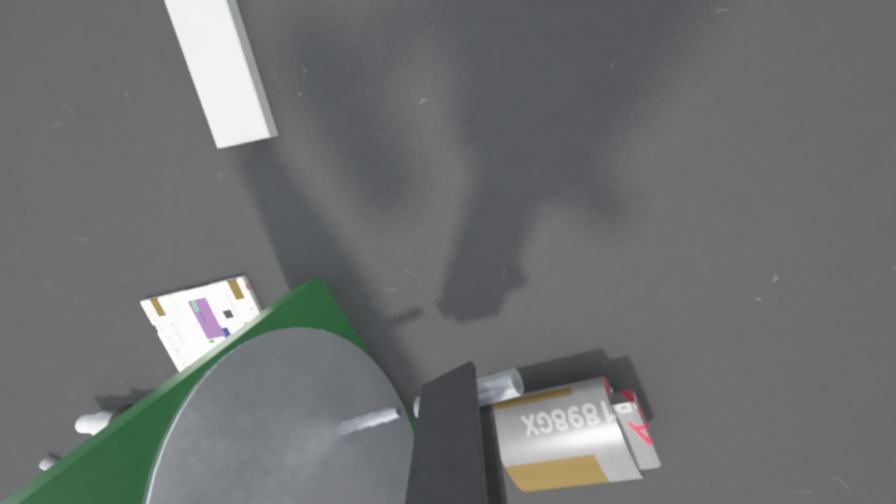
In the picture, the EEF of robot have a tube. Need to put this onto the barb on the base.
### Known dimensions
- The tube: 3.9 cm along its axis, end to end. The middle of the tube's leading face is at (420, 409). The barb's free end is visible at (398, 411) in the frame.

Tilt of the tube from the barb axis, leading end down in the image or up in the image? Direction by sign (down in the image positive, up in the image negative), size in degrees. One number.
0
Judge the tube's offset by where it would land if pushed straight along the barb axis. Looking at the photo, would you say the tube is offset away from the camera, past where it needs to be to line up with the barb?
Yes
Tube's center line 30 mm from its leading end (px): (492, 388)
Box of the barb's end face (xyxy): [395, 405, 402, 416]
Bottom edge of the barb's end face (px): (400, 416)
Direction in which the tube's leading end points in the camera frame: [-0.81, 0.39, 0.43]
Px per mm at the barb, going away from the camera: 1.7
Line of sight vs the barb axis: 53°
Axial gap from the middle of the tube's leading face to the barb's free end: 8 mm
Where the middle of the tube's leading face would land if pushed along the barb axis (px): (403, 414)
